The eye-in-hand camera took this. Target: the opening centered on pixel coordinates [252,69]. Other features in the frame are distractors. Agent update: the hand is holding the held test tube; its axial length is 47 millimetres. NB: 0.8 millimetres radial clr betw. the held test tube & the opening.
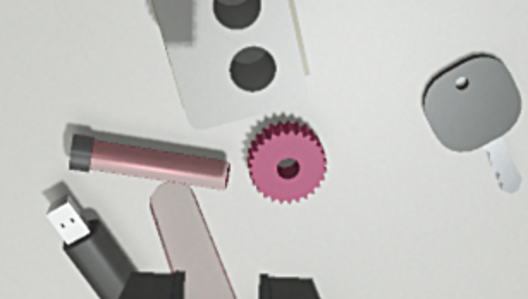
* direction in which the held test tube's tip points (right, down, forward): [-0.22, -0.58, 0.78]
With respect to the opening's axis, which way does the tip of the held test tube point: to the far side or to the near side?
near side
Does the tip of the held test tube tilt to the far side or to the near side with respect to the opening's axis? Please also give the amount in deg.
7° to the near side
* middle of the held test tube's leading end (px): (171, 199)
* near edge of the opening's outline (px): (251, 46)
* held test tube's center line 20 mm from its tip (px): (192, 257)
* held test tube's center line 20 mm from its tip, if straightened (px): (171, 249)
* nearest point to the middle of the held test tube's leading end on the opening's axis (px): (268, 139)
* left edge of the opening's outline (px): (229, 71)
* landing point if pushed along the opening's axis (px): (172, 121)
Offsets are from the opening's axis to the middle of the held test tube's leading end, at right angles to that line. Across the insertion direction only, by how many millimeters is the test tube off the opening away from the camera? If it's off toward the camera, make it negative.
+10 mm
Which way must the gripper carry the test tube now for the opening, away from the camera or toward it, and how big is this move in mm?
Toward the camera, 10 mm.
